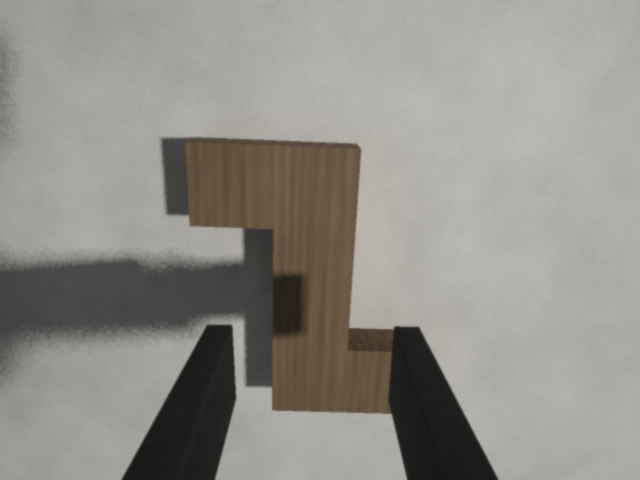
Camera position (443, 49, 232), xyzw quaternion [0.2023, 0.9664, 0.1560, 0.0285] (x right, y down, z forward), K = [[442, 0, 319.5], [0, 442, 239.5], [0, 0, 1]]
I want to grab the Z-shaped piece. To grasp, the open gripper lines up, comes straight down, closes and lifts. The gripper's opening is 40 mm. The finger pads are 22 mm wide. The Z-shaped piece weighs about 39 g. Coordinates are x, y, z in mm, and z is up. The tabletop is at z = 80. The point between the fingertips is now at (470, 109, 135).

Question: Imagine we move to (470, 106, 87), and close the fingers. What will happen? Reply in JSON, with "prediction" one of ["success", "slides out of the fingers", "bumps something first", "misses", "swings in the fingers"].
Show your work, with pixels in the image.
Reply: Open fingertips: (256, 280) and (368, 282)
Their height above the table: 7 mm
Way in: clear.
The fingers overlap it by 9 mm from their tips.
Width at the pads: 26 mm
Once gripped, the pads press on it head-on.
Weight: about 39 g
Center of mass: (312, 283), 1 mm horizontally from the middle of where it's gripped
The pads can hold that.
Answer: {"prediction": "success"}
